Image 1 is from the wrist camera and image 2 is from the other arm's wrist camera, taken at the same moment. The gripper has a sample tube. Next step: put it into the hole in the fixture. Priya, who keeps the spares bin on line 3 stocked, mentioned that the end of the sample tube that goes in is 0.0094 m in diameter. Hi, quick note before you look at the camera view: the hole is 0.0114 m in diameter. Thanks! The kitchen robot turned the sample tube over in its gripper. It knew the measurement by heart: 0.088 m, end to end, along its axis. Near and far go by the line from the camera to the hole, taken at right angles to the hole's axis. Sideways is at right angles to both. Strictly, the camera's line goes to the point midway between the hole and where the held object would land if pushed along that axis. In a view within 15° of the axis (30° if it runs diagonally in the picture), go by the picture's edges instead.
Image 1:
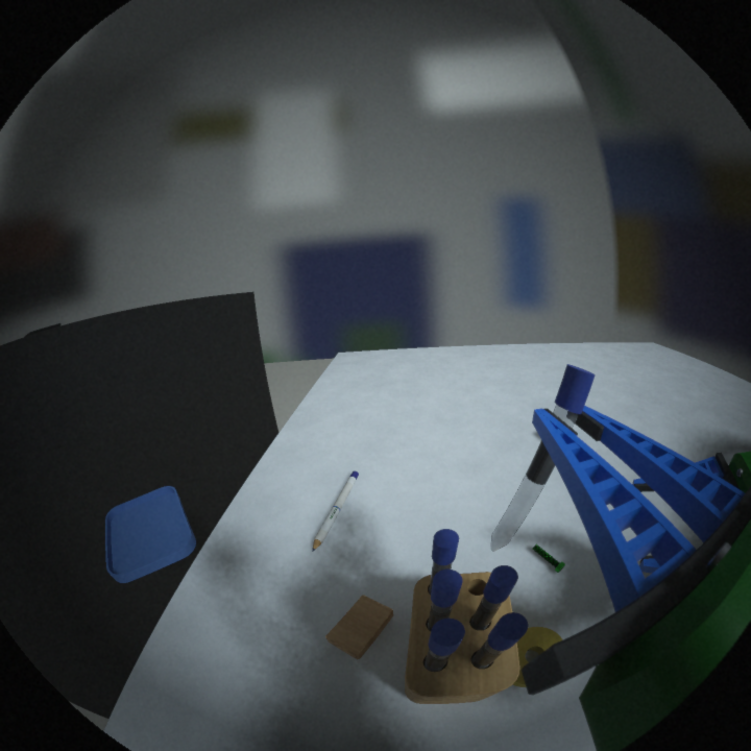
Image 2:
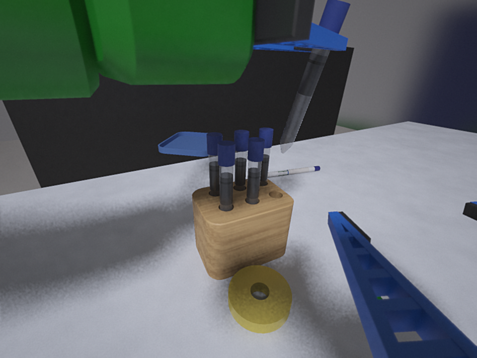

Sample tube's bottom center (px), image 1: (492, 549)
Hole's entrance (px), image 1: (477, 587)
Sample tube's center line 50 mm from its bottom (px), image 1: (543, 463)
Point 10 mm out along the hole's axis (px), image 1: (480, 578)
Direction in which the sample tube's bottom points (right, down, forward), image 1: [-0.19, 0.94, 0.29]
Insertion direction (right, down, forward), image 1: [0.07, 0.95, 0.31]
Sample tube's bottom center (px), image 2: (282, 152)
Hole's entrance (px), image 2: (275, 194)
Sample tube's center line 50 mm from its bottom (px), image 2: (308, 82)
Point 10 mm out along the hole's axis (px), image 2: (277, 183)
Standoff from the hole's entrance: 36.7 mm
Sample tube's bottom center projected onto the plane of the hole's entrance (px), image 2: (277, 195)
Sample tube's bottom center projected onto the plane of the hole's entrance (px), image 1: (479, 586)
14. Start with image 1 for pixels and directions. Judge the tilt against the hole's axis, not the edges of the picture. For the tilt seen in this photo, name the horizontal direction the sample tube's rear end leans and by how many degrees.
Right, 12°
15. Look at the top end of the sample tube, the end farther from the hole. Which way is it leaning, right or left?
Right
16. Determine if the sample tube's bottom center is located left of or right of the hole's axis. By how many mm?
Right, 0.7 mm
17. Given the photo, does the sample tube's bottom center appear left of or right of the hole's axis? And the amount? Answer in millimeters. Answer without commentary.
Right, 0.7 mm
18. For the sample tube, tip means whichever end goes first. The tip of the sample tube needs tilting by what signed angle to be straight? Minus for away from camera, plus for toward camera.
-9°
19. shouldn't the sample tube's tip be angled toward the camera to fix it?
no
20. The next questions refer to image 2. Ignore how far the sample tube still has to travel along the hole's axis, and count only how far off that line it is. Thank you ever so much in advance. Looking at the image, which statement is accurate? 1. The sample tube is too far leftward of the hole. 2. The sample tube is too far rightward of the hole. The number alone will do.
2
